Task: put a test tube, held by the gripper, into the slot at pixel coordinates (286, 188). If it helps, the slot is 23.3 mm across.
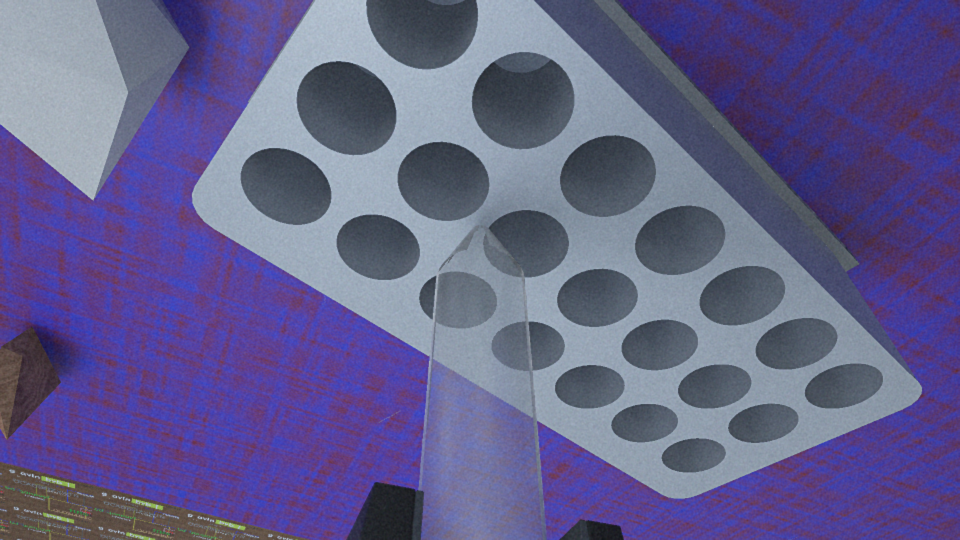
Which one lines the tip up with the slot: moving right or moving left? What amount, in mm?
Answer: 50.7 mm left
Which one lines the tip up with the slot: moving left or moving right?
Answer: left
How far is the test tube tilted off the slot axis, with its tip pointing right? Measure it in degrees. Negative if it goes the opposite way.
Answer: -3
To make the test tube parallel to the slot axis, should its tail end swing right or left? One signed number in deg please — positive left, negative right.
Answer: 3
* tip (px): (480, 233)
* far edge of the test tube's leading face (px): (477, 240)
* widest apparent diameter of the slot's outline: 96 px
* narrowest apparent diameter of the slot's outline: 71 px
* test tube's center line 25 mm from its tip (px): (480, 300)
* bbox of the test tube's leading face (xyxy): [470, 225, 490, 240]
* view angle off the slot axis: 38°
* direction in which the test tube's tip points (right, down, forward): [0.00, -0.66, 0.75]
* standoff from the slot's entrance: 3.3 mm
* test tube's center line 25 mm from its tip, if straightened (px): (475, 298)
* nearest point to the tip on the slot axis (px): (282, 195)
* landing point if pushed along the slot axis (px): (481, 225)
